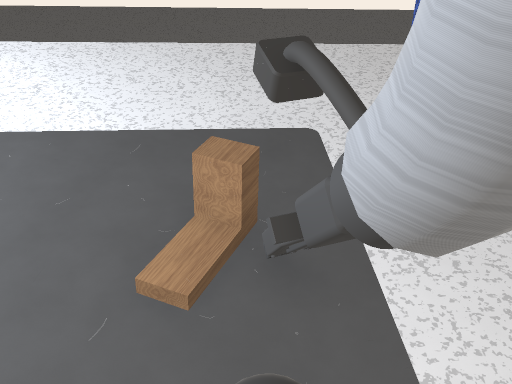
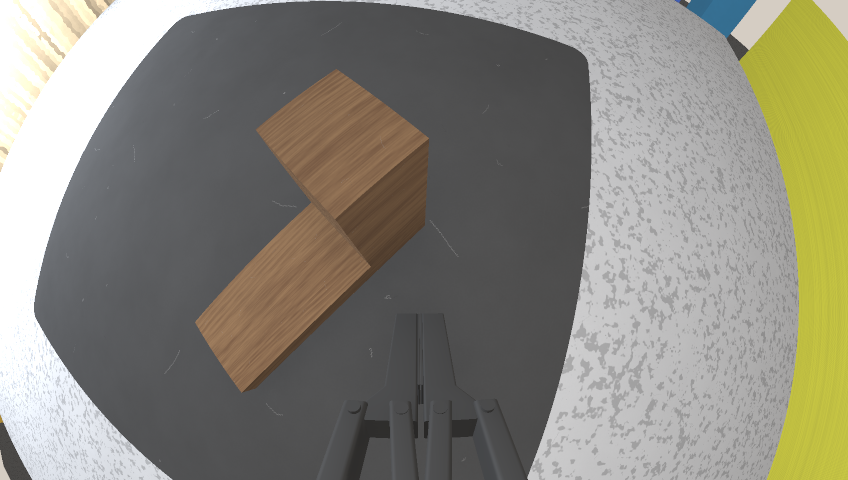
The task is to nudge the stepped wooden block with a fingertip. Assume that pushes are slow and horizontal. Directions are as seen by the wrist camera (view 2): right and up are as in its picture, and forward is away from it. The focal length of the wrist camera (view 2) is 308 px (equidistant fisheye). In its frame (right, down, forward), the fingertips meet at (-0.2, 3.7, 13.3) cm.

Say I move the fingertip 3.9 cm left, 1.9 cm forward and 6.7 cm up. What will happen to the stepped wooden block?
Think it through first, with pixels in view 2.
The push goes from (419, 324) to (343, 182).
In view 2, it goes mostly up.
The center of mass is at (325, 228). Projected to the push's height, it's at (337, 242).
The push's line passes right of the center of mass.
Pushing up, right of the center of mass, turns it counterclockwise.
Answer: It slides, and turns counterclockwise by about 40° (seen from above).

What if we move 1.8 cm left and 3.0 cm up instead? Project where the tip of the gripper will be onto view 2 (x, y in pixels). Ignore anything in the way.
(379, 258)

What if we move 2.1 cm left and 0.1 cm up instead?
(373, 320)
